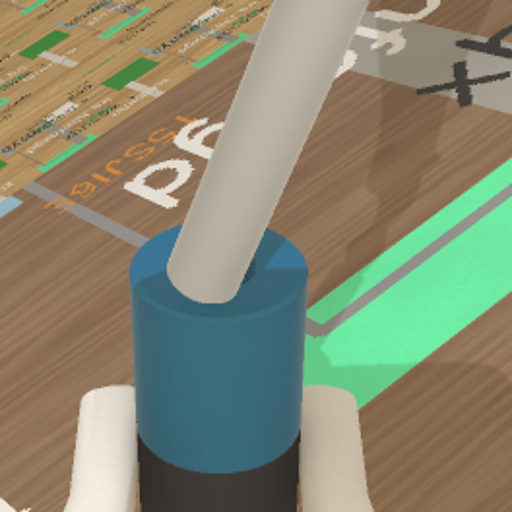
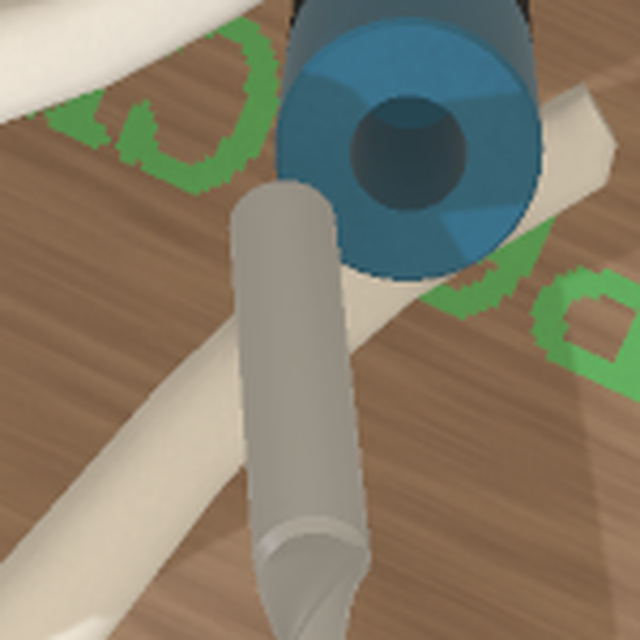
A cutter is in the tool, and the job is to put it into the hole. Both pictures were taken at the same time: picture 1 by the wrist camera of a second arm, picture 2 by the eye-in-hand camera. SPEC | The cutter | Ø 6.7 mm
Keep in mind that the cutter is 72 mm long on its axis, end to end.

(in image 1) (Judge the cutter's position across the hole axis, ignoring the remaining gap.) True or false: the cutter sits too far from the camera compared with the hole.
False

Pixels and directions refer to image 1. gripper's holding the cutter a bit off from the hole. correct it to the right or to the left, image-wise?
to the right

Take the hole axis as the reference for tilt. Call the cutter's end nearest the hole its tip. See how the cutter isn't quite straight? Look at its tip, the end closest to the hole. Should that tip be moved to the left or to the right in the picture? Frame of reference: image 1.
Right

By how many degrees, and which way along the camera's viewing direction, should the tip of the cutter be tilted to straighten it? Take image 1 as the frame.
6° toward the camera

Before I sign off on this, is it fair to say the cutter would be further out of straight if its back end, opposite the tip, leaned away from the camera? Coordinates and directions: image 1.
No
